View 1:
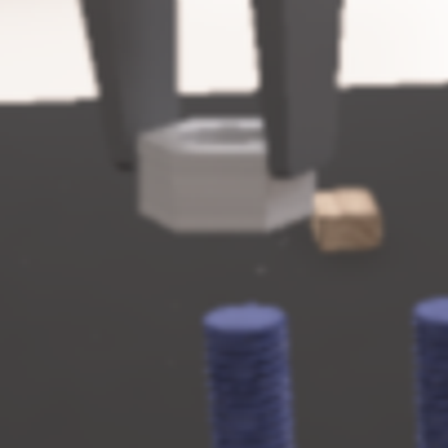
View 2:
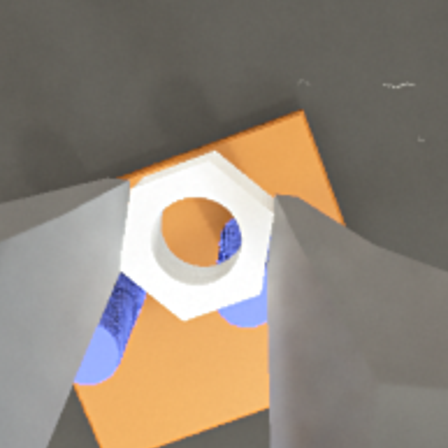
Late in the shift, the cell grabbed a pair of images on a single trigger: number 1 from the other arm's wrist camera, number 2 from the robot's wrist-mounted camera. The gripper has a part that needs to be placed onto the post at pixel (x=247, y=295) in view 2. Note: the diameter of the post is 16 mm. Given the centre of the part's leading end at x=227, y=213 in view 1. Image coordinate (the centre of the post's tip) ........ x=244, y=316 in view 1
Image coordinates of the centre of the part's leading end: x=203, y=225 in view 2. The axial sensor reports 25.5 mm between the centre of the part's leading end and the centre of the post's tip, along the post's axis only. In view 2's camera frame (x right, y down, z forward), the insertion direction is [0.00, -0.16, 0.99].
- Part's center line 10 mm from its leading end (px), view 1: x=225, y=156
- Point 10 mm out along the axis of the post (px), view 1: x=241, y=265
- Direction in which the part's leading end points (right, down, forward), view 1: [0.00, 0.98, 0.21]
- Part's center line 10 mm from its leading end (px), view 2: x=198, y=237
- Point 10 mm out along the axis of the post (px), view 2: x=247, y=309
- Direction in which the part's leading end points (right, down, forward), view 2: [0.04, -0.15, 0.99]
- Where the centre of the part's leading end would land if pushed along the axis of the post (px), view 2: x=209, y=199
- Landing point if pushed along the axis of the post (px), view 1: x=236, y=355
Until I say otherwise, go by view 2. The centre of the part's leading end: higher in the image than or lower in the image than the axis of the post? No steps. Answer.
Higher
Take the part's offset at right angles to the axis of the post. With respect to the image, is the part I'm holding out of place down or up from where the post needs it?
up
